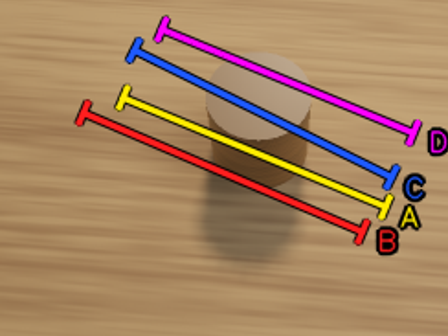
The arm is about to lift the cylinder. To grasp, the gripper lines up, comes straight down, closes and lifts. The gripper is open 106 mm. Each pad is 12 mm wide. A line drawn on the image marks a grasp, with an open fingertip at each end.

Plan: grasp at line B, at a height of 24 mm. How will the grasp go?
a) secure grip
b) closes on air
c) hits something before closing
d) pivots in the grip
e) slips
b
